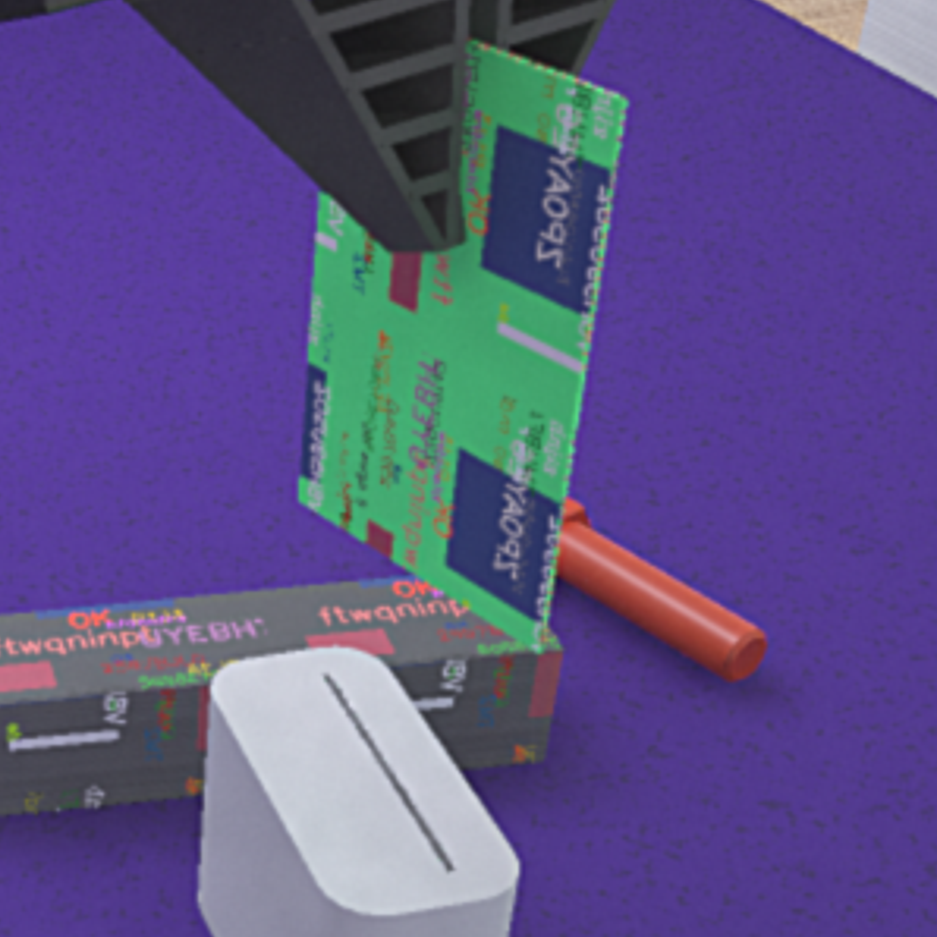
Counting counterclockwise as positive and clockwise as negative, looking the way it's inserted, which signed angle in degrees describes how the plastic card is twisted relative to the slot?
20°

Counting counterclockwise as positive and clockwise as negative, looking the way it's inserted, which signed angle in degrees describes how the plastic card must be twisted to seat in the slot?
-20°

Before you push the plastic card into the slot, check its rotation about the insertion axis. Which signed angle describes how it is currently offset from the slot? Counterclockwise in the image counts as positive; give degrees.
+20°
